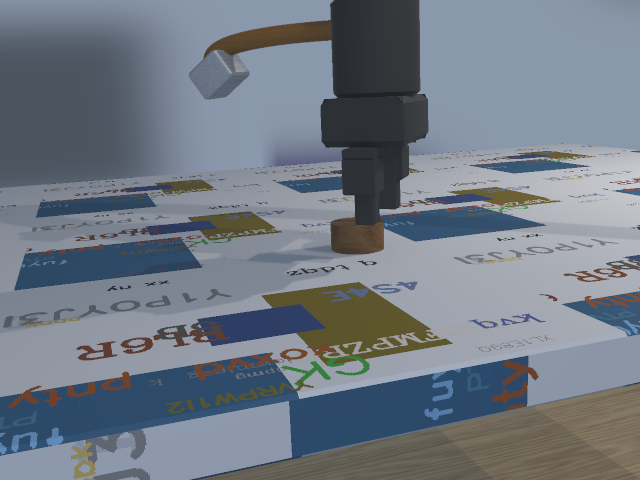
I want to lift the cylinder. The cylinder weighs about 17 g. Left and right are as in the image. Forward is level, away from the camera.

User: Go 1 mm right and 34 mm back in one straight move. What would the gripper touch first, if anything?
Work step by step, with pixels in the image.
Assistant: Path of the gripper's tip: (379, 214) to (384, 223)
Height above the table: 30 mm to 30 mm
Nothing is in the way.
Answer: Nothing
